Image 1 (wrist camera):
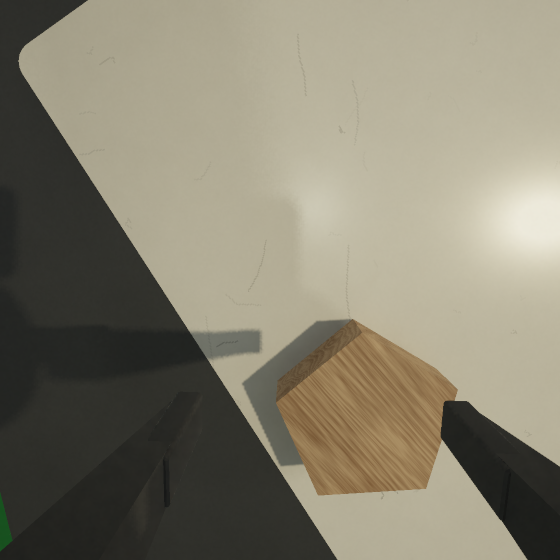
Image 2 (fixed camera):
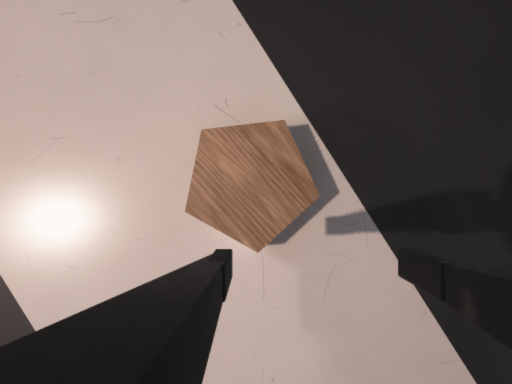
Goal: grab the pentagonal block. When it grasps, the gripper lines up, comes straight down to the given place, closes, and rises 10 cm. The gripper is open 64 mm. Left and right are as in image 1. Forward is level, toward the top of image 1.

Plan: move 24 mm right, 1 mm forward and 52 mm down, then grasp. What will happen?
The fingers miss it, and close on air.

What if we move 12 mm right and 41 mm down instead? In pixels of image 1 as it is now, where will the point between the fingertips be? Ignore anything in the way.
(341, 359)

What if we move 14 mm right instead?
(372, 415)

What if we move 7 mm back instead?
(320, 438)

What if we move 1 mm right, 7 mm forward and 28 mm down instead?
(318, 352)

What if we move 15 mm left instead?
(265, 416)

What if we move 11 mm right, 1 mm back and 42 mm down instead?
(339, 360)

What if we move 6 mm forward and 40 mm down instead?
(312, 346)

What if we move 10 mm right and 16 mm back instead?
(355, 468)
